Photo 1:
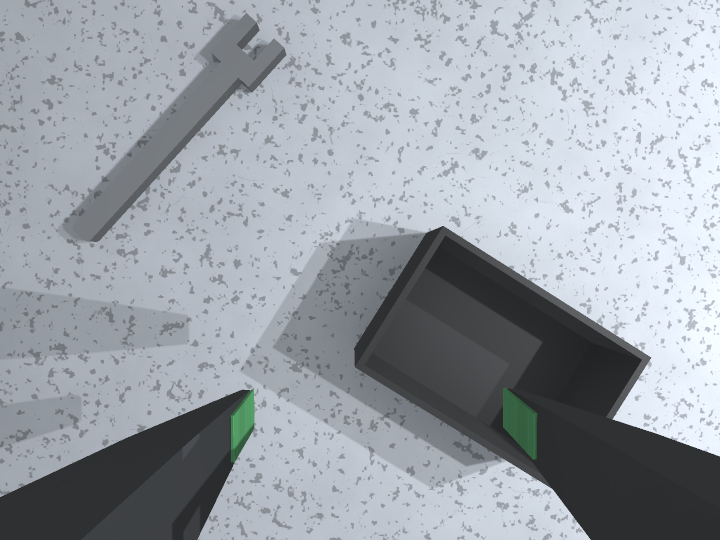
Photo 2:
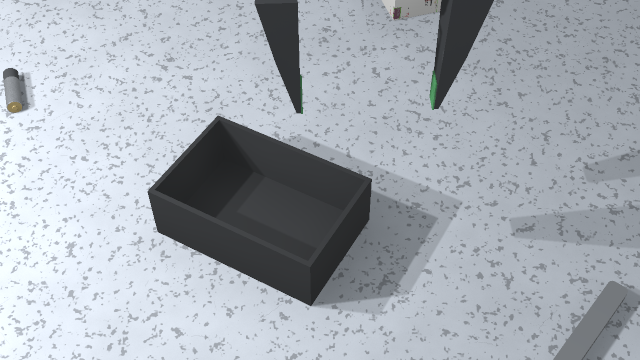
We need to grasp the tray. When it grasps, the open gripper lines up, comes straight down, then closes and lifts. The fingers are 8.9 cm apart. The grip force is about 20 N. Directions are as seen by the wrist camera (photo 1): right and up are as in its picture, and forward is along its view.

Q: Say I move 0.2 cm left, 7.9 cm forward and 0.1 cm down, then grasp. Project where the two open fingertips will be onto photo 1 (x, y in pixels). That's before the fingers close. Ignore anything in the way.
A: (289, 361) and (448, 361)

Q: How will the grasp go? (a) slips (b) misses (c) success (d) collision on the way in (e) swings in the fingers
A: b
